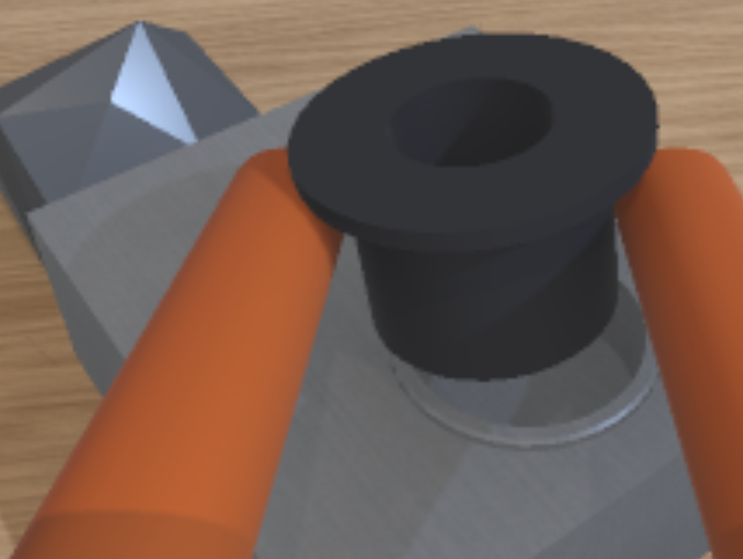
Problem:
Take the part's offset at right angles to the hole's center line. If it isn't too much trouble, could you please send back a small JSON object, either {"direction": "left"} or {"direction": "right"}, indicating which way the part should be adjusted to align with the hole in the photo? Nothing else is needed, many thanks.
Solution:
{"direction": "right"}

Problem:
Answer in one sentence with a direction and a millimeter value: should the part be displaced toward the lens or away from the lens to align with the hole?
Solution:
It should be displaced 1.7 mm away from the lens.

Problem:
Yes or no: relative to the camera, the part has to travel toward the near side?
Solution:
No

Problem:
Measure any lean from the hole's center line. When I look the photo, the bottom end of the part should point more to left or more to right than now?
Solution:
left

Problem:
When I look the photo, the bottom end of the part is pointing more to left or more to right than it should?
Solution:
right

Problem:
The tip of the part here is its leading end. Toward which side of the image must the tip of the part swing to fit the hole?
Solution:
Left

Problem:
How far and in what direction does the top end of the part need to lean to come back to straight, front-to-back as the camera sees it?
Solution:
7° toward the camera

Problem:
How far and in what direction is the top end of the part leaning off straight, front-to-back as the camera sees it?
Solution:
7° away from the camera

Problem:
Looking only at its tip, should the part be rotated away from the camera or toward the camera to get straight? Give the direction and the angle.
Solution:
Away from the camera, 7°
